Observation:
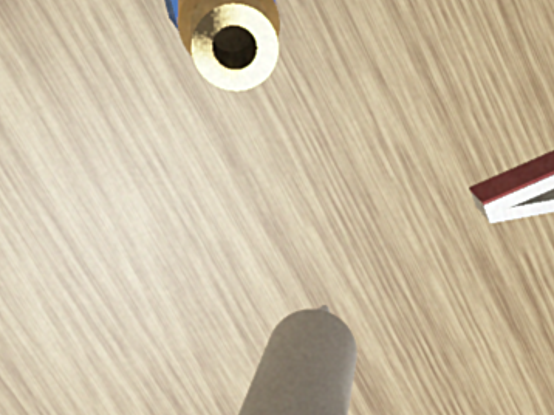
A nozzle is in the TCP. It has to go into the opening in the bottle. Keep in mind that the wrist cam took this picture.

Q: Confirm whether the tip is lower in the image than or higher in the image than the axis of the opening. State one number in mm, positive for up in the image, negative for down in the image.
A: -22.0

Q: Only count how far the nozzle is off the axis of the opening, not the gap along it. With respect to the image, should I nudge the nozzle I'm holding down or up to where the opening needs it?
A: up

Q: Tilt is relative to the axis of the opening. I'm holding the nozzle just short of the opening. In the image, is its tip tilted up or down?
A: Down

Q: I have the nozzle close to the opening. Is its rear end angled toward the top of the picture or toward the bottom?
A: Top

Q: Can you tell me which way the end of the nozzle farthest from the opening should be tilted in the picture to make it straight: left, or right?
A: Right

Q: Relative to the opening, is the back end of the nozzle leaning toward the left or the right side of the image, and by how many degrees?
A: Toward the left side, 9 degrees

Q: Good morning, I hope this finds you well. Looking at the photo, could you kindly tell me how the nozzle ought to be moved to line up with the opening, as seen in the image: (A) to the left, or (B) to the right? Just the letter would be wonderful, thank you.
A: A

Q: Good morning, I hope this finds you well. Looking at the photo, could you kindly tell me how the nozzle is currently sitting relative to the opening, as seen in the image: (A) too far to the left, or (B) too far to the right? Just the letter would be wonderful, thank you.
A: B

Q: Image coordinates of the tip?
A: (324, 309)

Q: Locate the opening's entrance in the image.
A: (235, 47)

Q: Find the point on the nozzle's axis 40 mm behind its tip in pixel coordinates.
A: (296, 408)

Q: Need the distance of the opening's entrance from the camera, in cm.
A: 22.4 cm

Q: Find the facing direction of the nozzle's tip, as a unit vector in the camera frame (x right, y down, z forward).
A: [-0.04, -0.26, 0.96]

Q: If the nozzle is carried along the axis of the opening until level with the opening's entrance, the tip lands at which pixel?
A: (286, 181)
